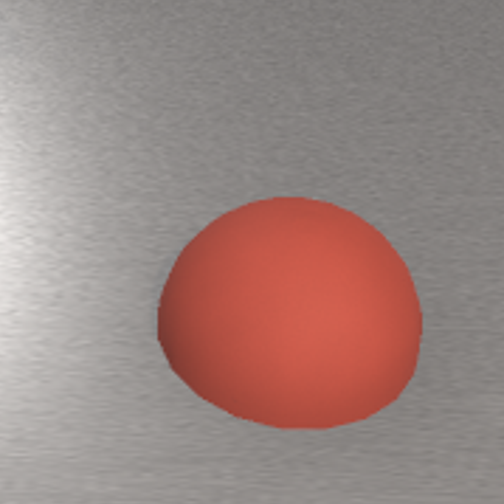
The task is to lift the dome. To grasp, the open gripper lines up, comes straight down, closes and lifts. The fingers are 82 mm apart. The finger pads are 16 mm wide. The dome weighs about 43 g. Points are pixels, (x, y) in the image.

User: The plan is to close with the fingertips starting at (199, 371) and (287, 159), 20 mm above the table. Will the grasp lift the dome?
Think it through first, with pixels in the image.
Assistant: Way in: clear.
The fingers overlap it by 12 mm from their tips.
They meet a corner or a slope.
That's too steep for friction to hold.
Answer: No
